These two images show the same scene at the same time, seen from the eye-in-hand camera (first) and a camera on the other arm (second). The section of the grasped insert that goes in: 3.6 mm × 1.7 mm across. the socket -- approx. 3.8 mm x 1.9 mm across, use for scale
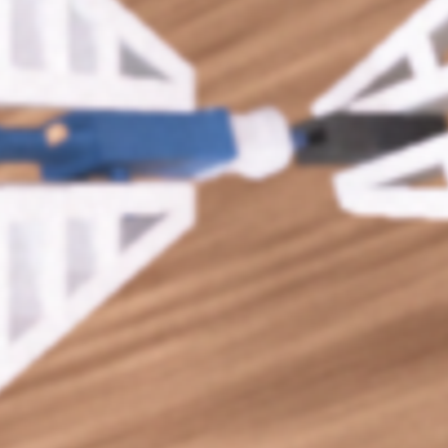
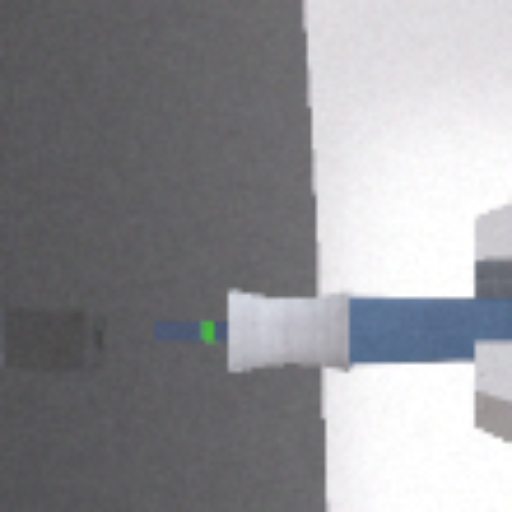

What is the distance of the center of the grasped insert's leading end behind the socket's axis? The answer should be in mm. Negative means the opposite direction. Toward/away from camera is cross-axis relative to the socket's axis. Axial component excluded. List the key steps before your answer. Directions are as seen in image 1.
Image 1: tip at (295, 142), socket at (313, 138)
Image 2: tip at (156, 331), socket at (99, 340)
Let g be the gap along the axis, d the offset away from image 1's camera, and s the offset downward in image 1
s ≈ 0.5 mm
In image 1 it looks 2.2 mm out along the axis: 0.55 g + 0.84 d = 2.2
In image 2 it looks 5.2 mm out along the axis: 0.98 g + 0.2 d + 0.07 s = 5.2
Solving: g = 5.5 mm, d = -1.0 mm
=> -1.0
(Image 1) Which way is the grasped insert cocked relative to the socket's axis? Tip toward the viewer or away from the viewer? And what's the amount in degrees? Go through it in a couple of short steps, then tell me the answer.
If it were straight, the grasped insert would be seen about 34° from end-on
It's seen about 35° from end-on
Its tail end leans 35 - 34 = 1° away from the viewer, so its tip points toward the viewer
=> 1° toward
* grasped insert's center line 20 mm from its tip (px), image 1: (191, 143)
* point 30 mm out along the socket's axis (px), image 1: (160, 136)
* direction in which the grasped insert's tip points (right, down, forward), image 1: [0.59, 0.01, 0.81]
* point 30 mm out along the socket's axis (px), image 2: (428, 342)
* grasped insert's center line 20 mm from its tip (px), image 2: (377, 331)
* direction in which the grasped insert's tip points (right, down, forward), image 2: [-0.97, 0.00, 0.25]
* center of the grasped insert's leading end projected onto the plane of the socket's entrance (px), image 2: (97, 331)
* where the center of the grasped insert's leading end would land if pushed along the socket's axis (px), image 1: (319, 142)
